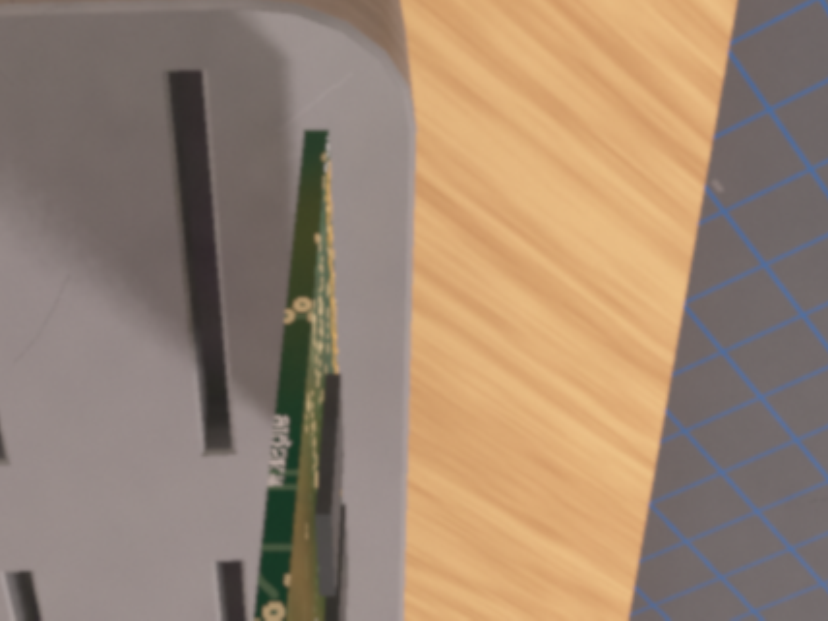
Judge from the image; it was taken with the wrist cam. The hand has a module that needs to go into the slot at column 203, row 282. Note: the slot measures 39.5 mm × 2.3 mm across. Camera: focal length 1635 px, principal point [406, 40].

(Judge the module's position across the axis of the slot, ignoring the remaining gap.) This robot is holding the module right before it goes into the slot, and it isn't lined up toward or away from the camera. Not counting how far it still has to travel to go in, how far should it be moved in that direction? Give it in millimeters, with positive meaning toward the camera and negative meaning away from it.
+2 mm

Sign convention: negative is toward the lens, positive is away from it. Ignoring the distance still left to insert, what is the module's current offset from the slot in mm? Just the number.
2

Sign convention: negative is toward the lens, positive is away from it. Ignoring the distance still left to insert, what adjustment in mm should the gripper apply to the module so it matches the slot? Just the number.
-2

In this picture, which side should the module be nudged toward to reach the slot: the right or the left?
It should be nudged toward the left.

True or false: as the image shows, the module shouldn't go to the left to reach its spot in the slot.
False

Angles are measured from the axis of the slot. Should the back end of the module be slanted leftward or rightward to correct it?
It should be slanted rightward.

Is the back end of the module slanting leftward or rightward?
It slants leftward.

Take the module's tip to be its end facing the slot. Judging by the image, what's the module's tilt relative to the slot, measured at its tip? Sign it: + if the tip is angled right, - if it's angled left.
5.0°
